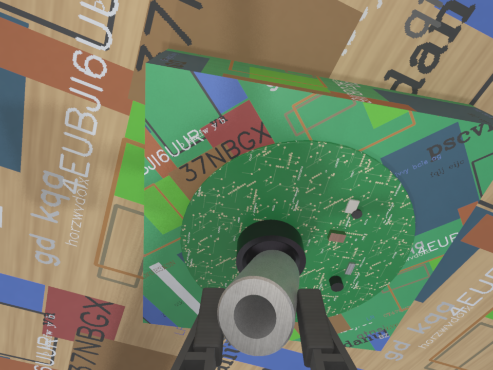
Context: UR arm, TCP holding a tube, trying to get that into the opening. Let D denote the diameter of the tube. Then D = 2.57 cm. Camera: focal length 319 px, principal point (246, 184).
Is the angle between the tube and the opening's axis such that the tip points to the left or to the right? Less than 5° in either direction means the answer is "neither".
Right
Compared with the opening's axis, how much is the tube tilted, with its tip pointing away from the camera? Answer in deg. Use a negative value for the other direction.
+34
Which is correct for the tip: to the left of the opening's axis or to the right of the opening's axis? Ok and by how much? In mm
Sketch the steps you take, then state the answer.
Tip at (273, 276), opening at (270, 262)
Gap along the axis ≈ 14.7 mm
Pushed straight in, it lands at (271, 255)
Its miss has a component of 1.1 px to the right
Scale that way ≈ 1.87 px/mm
Offset = 1.1 / 1.87 = 0.6 mm
Answer: 0.6 mm right
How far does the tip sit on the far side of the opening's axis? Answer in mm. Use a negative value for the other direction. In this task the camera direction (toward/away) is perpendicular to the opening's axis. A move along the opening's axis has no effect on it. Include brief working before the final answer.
Tip at (273, 276), opening at (270, 262)
Gap along the axis ≈ 14.7 mm
Pushed straight in, it lands at (271, 255)
Its miss has a component of 7.3 px nearer to the camera
Scale that way ≈ 1.39 px/mm
Offset = 7.3 / 1.39 = 5.3 mm
Answer: -5.3
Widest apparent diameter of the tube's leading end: 54 px
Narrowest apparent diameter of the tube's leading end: 51 px
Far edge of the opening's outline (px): (272, 280)
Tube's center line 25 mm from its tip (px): (266, 290)
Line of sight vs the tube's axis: 15°
